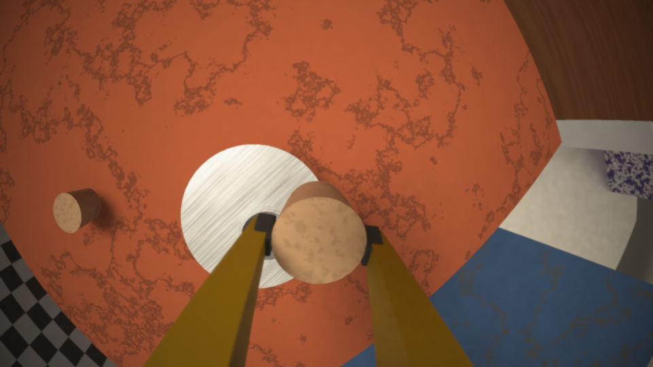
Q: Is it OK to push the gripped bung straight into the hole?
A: Not yet. Tilt the gripped bung's tail end 12 degrees to the right, pivoting on its leading end. Move the gripped bung 30.2 mm to the left and 14.8 mm further from the camera. Then guide it straight in.

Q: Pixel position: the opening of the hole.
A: (267, 236)

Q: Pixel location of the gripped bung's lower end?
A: (316, 210)

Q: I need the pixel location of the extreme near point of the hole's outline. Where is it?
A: (256, 213)

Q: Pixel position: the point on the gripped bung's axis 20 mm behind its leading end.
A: (317, 225)

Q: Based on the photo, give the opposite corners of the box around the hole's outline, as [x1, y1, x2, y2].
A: [241, 211, 292, 259]

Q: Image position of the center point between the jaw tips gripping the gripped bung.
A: (318, 229)

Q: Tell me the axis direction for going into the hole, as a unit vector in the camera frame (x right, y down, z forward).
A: [-0.25, -0.14, 0.96]

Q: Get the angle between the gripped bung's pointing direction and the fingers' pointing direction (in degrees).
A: 16

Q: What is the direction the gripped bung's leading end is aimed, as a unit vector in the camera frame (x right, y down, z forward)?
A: [-0.06, -0.20, 0.98]

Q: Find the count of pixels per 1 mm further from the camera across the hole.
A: 1.5

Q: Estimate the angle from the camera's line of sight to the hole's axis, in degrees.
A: 19

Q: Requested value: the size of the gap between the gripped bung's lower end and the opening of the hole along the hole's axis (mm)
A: 38.0

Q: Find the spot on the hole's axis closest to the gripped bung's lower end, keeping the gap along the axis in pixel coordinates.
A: (270, 261)

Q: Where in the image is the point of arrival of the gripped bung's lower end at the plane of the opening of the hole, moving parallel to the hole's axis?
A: (303, 196)
